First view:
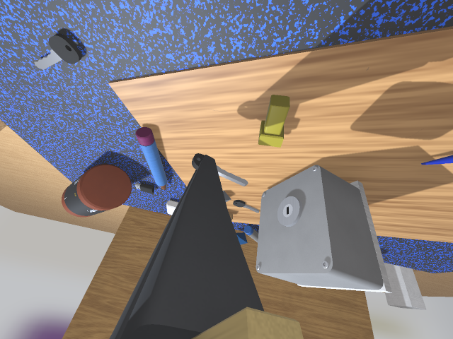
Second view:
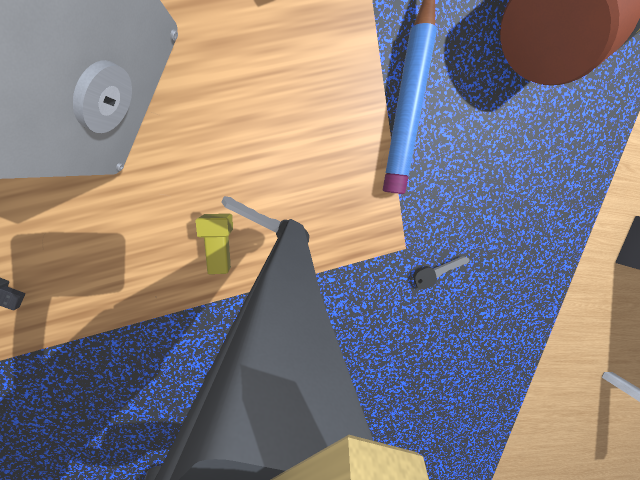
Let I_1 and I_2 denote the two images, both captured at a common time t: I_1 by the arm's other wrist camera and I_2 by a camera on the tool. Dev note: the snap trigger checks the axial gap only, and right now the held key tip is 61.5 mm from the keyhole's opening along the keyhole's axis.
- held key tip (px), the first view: (247, 183)
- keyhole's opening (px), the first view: (287, 210)
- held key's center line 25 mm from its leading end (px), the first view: (221, 171)
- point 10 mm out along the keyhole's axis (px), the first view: (280, 207)
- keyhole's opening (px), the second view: (109, 101)
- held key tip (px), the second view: (222, 199)
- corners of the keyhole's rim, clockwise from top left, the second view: (105, 95), (116, 100), (113, 106), (102, 102)
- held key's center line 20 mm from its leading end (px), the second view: (258, 217)
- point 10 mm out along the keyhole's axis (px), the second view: (132, 113)
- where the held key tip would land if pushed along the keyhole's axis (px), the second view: (93, 134)
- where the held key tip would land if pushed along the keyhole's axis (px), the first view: (300, 208)

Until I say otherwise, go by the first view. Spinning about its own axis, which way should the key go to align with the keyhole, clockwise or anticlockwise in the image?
It should go clockwise.

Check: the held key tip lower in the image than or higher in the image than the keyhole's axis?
higher

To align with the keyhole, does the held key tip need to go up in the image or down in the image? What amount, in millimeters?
7 mm down

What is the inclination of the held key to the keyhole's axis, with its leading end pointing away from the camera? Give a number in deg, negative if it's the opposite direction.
0

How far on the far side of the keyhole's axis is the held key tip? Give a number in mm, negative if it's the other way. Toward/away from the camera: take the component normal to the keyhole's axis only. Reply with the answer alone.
-15
